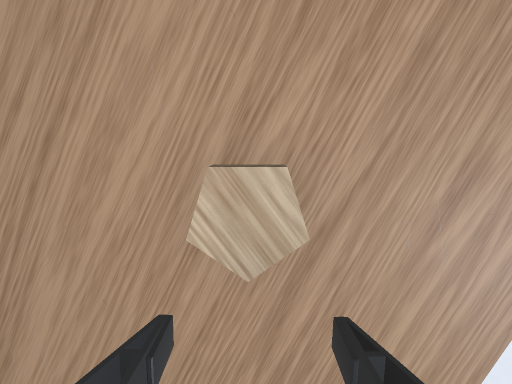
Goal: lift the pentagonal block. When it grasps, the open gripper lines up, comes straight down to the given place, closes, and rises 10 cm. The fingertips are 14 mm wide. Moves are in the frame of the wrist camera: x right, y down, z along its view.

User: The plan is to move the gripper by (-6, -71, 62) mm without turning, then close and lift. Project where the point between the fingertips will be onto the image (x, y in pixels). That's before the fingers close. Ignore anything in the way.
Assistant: (244, 171)

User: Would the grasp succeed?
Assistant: Yes

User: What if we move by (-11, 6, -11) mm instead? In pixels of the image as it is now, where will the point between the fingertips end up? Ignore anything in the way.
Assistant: (223, 360)

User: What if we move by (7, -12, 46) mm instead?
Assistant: (265, 273)
